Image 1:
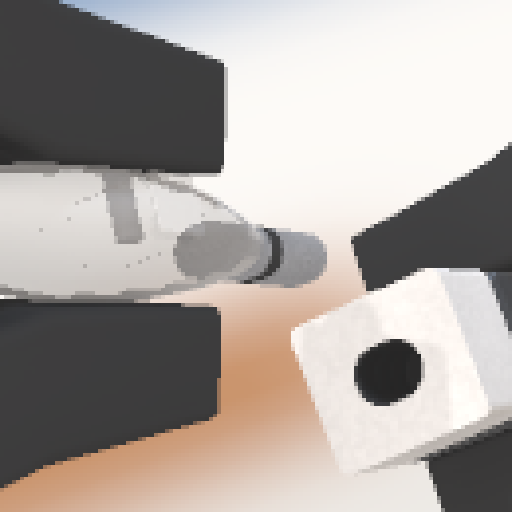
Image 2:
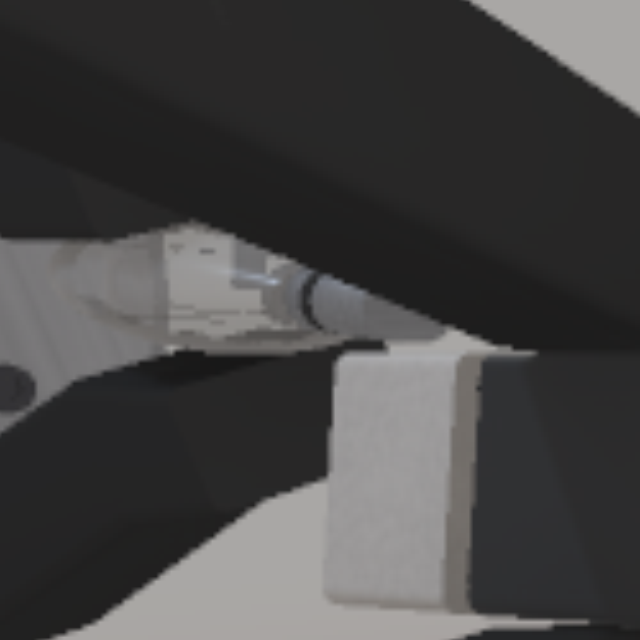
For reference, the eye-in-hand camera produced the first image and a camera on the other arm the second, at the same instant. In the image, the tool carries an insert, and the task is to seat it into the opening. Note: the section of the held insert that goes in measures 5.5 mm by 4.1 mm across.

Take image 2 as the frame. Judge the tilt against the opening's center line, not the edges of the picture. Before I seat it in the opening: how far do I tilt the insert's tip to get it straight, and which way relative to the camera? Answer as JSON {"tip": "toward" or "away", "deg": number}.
{"tip": "away", "deg": 7}

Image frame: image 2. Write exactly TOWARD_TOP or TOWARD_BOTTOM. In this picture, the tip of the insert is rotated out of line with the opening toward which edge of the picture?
TOWARD_BOTTOM

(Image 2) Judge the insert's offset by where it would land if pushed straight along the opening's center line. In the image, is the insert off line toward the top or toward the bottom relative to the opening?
Toward the top

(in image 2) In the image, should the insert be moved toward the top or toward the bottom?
Bottom

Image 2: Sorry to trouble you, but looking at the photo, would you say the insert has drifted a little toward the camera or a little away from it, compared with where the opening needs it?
away
